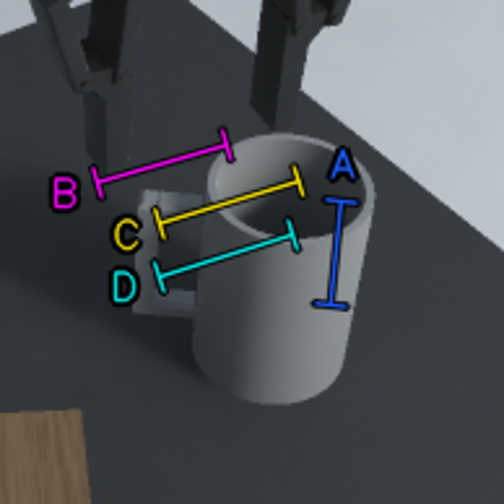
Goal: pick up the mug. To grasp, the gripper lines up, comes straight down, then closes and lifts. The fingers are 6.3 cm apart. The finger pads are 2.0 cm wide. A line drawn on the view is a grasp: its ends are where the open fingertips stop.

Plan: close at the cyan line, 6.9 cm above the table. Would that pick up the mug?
Yes.
